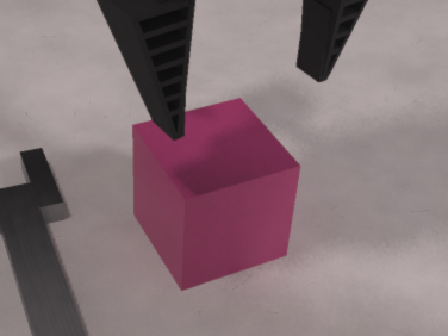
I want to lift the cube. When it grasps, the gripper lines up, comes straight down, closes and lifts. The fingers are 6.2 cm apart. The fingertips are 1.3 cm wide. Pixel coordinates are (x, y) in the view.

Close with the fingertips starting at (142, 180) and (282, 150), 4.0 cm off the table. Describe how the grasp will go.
It's held firmly, and lifts cleanly.
